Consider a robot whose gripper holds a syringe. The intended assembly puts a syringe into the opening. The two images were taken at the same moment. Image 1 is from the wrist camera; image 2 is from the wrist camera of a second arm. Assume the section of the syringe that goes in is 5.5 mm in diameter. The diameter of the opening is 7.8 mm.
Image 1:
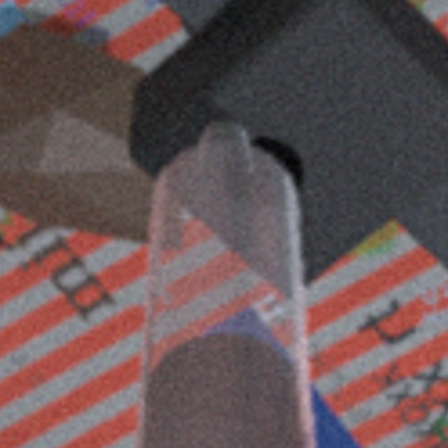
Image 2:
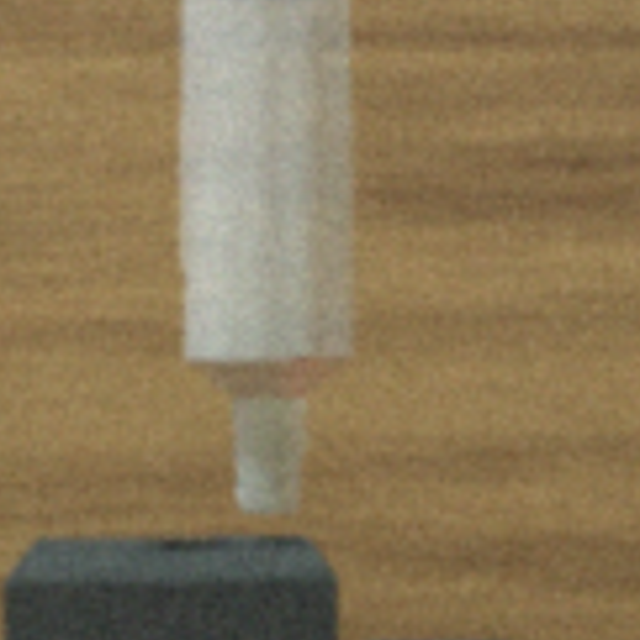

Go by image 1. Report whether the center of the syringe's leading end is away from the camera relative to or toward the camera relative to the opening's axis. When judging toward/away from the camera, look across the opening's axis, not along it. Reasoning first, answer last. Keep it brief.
Image 1: leading end at (224, 142), opening at (263, 173)
Image 2: leading end at (269, 510), opening at (190, 545)
Let g be the gap along the axis, d the offset away from image 1's camera, and s the offset to the right in image 1
s ≈ -3.5 mm
In image 1 it looks -2.9 mm out along the axis: 0.49 g + 0.87 d + 0.02 s = -2.9
In image 2 it looks 2.5 mm out along the axis: 1.0 g + 0.06 d - 0.07 s = 2.5
Solving: g = 2.5 mm, d = -4.7 mm
So: Toward
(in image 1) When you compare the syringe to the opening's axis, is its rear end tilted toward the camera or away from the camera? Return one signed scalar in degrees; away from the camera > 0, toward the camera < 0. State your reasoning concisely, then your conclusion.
Leading end at (224, 142)
30 mm back along its center line: (224, 326)
If it were straight, that would be at (224, 325)
The difference has a component of 0.8 px away from the camera
At about 10.89 px/mm, that's 0.8 / 10.89 = 0.1 mm
Its rear end leans asin(0.1 / 30) = 0° that way
So: 0
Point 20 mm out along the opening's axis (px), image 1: (267, 288)
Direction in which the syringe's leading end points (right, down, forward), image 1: [0.00, -0.45, 0.89]
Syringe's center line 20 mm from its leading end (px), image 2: (267, 240)
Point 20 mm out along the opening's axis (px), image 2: (188, 276)
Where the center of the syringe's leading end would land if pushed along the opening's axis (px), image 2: (269, 545)
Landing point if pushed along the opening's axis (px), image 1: (224, 129)
